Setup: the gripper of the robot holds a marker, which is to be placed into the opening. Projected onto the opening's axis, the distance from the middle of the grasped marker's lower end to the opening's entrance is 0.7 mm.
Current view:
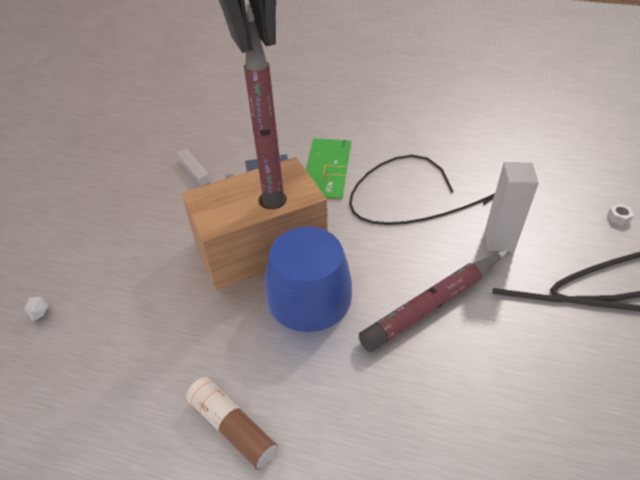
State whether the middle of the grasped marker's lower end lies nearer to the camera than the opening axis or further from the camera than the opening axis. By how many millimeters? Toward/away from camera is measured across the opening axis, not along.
Nearer, 3 mm
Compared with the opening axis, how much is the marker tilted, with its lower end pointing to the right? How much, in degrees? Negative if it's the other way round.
0
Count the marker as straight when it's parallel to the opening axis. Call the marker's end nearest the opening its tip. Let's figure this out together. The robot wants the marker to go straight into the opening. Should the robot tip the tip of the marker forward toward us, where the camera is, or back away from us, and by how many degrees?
Back away from us, 4 degrees.
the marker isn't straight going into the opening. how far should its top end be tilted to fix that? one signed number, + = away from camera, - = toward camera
-4°
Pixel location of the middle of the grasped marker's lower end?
(274, 201)
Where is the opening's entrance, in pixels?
(272, 199)
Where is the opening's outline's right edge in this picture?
(286, 198)
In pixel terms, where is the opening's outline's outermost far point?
(271, 190)
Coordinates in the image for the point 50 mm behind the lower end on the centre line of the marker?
(266, 144)
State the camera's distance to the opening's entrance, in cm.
40.3 cm
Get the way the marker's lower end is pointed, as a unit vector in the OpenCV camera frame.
[0.04, 0.74, 0.67]
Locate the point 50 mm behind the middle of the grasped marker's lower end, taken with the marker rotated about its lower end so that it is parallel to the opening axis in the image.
(267, 147)
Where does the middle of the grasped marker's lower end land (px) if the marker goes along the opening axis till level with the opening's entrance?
(274, 202)
